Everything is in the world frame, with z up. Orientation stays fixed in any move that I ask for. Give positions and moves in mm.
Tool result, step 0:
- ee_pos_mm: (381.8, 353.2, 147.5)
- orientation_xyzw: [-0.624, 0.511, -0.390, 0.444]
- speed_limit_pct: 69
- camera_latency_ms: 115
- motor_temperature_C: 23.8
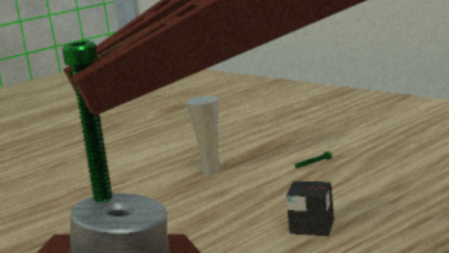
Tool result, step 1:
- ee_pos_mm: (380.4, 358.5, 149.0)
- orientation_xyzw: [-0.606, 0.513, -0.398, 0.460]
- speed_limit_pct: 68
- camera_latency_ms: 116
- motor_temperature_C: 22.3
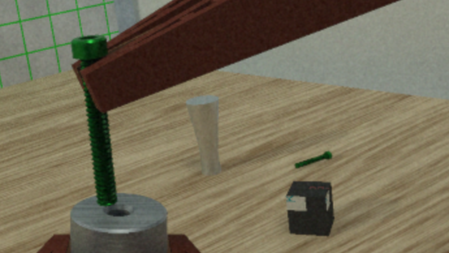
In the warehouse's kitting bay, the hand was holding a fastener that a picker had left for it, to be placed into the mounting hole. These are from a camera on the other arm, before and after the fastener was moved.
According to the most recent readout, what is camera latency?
116 ms
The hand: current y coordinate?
358.5 mm
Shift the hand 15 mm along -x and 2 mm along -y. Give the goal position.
(365.4, 356.5, 149.0)
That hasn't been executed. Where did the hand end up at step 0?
(381.8, 353.2, 147.5)
